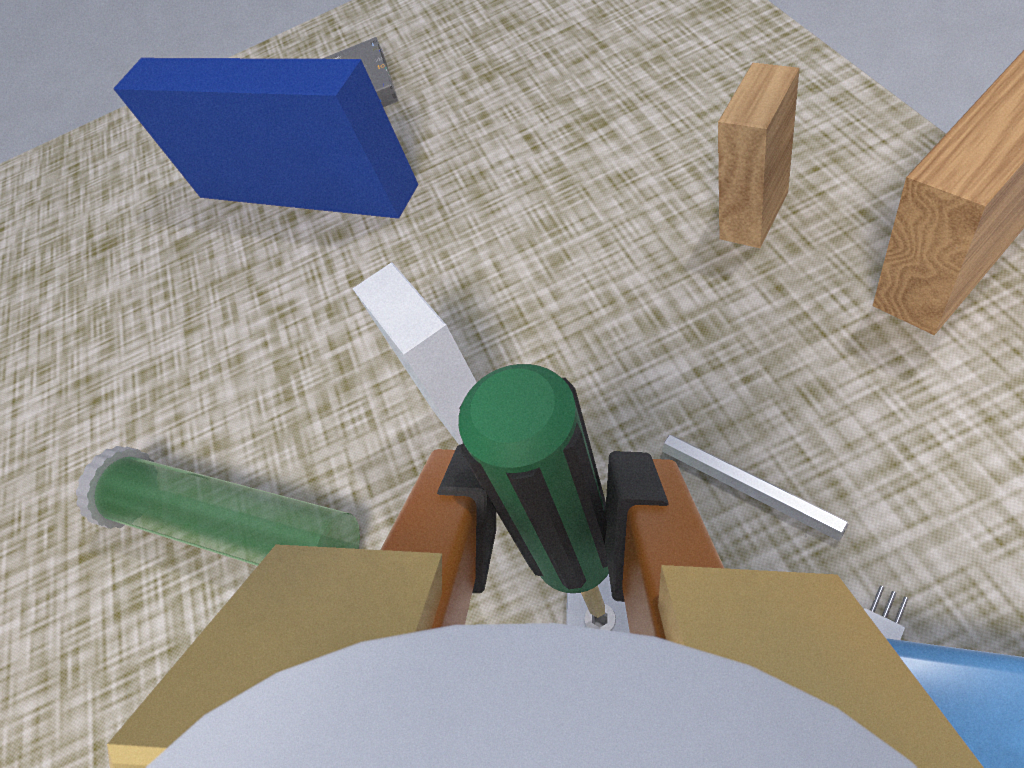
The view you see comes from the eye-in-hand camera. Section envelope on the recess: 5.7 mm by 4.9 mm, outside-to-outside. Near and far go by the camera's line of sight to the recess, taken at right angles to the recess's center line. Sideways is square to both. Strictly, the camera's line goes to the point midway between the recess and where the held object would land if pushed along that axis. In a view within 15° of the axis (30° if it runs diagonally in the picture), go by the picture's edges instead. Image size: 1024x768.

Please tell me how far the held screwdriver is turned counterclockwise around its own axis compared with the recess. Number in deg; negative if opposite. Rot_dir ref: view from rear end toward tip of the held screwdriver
0

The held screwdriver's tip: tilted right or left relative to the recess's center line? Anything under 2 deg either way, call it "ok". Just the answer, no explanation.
ok

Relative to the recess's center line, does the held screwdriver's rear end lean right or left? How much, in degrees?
right, 2 deg

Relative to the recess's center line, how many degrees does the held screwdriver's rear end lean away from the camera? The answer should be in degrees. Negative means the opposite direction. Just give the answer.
-1
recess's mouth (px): (599, 618)
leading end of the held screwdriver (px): (597, 609)
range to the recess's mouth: 24.2 cm
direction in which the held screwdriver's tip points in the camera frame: [0.21, 0.54, 0.82]
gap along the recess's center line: 8.3 mm
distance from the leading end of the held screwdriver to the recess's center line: 0.7 mm
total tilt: 2 deg
